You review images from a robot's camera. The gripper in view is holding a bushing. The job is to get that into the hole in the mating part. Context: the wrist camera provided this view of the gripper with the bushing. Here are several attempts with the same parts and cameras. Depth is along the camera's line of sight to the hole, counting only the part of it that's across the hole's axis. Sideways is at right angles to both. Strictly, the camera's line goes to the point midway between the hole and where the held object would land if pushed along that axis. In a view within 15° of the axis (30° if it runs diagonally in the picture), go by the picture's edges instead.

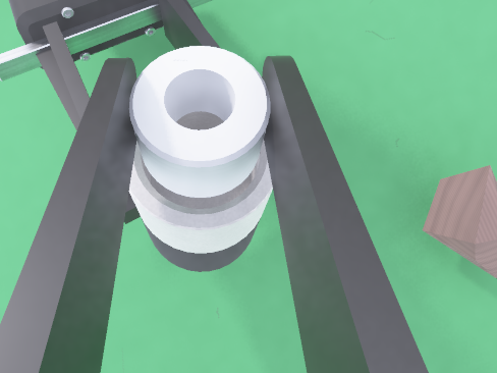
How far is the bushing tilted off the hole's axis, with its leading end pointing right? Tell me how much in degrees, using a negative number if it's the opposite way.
0
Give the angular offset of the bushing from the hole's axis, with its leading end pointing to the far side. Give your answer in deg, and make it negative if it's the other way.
0
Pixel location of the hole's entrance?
(200, 145)
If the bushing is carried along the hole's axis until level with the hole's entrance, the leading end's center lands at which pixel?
(200, 145)

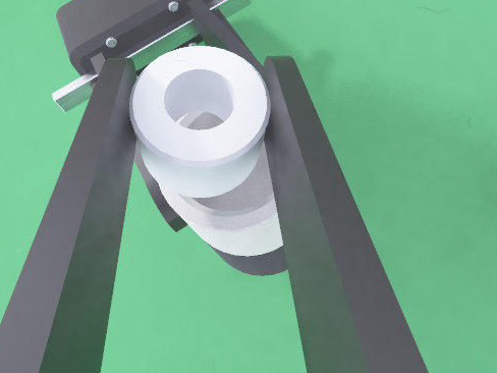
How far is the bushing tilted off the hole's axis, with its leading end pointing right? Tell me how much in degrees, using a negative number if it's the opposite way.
-13
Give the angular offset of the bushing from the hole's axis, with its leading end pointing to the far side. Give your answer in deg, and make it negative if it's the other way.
+7
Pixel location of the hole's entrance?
(228, 149)
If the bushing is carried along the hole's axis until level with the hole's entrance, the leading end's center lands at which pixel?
(209, 153)

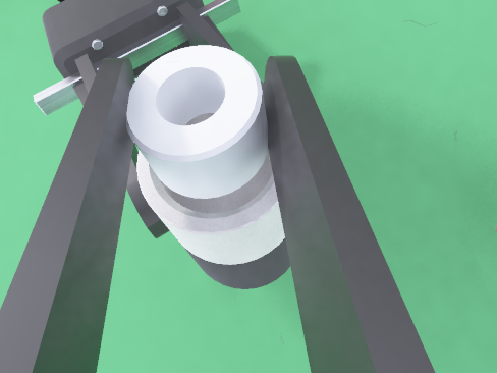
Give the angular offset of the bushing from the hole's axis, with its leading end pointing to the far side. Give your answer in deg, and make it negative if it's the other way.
0
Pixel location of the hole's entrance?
(213, 150)
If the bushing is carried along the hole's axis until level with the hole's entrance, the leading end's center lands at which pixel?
(212, 150)

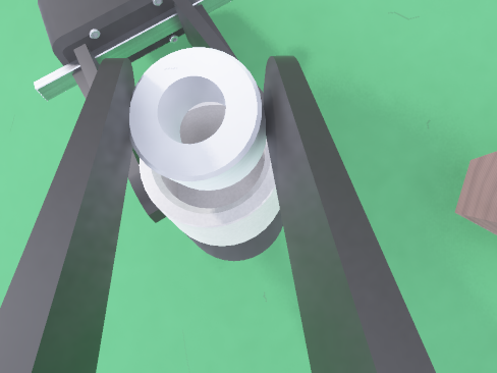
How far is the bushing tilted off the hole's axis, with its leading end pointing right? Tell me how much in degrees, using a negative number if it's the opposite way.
+6
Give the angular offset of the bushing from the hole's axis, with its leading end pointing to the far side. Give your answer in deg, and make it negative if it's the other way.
+10
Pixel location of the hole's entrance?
(209, 150)
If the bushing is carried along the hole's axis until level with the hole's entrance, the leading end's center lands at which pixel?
(215, 148)

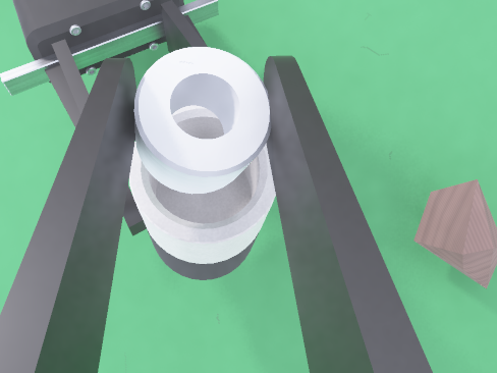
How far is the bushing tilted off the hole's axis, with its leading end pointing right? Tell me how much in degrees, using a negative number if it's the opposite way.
-8
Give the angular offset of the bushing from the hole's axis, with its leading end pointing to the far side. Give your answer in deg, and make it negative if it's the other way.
+9
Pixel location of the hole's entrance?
(204, 162)
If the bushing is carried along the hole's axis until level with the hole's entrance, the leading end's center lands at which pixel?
(195, 153)

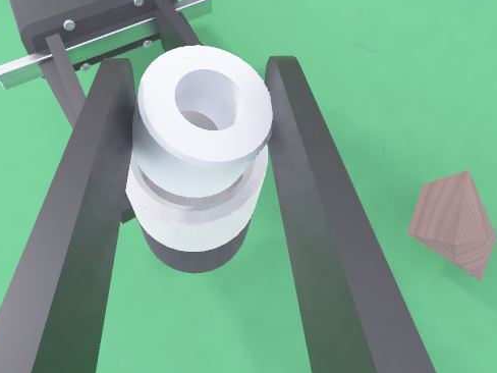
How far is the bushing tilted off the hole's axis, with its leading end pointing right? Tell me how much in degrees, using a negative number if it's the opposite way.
-13
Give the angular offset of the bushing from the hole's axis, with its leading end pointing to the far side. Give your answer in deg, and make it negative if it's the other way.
+3
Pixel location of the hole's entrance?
(192, 147)
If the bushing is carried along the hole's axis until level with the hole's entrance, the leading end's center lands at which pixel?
(192, 157)
